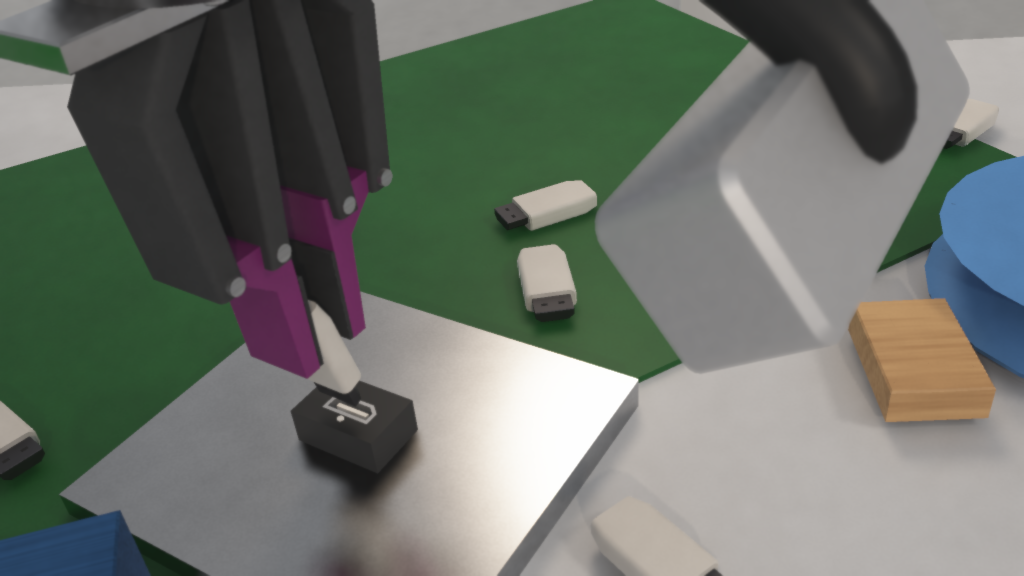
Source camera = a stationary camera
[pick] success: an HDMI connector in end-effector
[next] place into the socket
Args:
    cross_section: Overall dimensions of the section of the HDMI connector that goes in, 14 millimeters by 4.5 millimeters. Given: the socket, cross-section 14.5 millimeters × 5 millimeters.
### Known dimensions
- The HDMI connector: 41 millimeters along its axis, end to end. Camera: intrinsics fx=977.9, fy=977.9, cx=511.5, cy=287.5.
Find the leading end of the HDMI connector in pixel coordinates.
(342, 393)

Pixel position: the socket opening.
(351, 407)

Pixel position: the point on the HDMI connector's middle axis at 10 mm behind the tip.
(330, 373)

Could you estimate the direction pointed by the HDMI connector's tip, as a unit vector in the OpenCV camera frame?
[0.21, 0.65, 0.73]

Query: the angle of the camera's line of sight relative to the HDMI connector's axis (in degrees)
41

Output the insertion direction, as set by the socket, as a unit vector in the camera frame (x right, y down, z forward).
[0.08, 0.81, 0.58]

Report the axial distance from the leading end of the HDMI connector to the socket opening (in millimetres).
6.6

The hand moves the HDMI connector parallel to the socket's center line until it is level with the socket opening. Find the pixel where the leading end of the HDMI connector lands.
(346, 410)

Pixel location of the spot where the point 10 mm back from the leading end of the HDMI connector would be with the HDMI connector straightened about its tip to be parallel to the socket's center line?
(335, 367)

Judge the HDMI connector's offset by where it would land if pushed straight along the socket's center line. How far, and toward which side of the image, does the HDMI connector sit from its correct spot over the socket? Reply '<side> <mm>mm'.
left 1.8mm

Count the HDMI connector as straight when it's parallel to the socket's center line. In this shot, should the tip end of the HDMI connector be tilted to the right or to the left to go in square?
It should be tilted to the left.

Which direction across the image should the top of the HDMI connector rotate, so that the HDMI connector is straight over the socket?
Right

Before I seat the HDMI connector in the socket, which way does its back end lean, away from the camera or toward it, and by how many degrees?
Toward the camera, by 10 degrees.

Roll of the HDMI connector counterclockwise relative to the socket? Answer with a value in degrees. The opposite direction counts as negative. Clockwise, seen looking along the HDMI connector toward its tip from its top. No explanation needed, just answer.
-1

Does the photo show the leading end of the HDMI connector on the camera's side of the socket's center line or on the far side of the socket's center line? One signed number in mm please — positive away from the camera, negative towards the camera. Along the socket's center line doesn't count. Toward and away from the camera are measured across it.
-0.4
